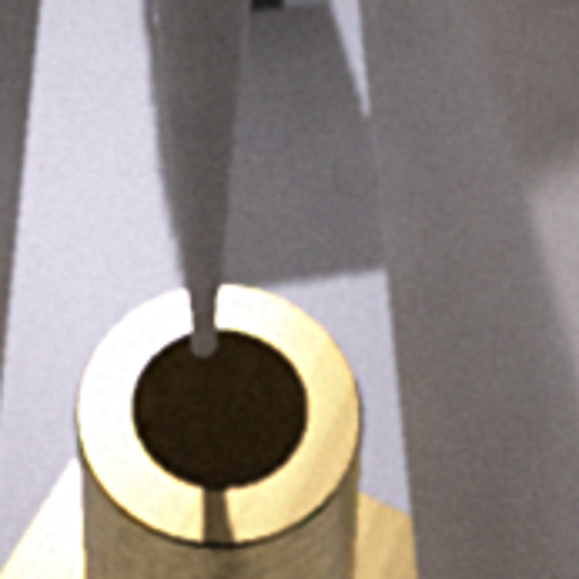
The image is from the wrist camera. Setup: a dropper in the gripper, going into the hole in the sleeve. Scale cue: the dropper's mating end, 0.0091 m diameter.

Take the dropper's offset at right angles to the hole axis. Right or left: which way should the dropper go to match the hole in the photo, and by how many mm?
Right, 1.3 mm
